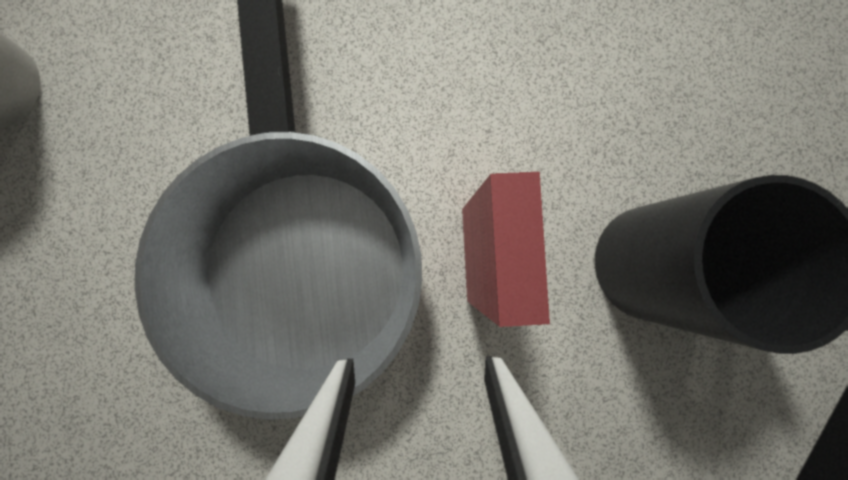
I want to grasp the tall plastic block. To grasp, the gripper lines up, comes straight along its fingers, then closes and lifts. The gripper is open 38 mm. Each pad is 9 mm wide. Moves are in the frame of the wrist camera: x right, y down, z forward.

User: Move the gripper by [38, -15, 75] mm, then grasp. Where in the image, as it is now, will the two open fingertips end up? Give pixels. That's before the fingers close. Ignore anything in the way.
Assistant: [460, 286] and [536, 285]

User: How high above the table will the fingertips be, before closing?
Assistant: 69 mm

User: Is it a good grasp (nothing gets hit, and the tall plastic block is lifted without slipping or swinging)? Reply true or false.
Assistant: true

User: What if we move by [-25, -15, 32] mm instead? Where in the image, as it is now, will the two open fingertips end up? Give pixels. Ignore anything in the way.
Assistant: [303, 300] and [404, 298]

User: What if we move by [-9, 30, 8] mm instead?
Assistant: [332, 456] and [453, 453]

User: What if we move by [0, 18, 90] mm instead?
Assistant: [386, 344] and [456, 343]

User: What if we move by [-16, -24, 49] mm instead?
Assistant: [338, 271] and [428, 270]

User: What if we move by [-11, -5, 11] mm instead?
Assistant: [326, 342] and [444, 340]

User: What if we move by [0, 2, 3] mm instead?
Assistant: [356, 374] and [482, 372]
